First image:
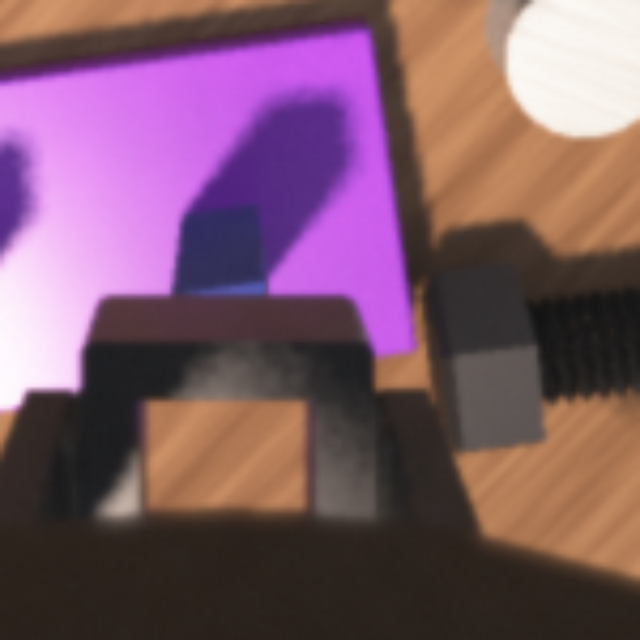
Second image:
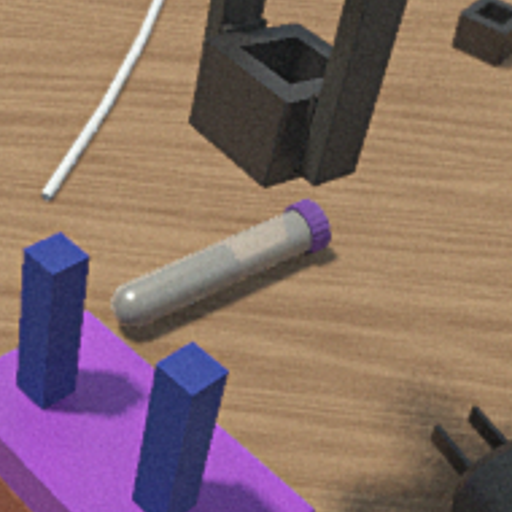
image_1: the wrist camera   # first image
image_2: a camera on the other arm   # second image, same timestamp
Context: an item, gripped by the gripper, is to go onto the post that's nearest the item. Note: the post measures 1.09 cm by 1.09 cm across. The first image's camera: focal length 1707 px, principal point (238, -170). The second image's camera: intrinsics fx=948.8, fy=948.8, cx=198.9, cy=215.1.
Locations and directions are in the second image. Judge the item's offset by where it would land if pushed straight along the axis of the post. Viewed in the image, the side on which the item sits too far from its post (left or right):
Right
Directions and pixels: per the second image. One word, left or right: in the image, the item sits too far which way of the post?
right
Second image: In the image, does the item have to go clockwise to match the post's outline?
No.
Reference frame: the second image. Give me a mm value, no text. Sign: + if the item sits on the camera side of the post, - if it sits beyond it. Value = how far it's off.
-4.9
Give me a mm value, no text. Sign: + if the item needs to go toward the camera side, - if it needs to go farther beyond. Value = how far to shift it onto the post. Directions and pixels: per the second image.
4.9
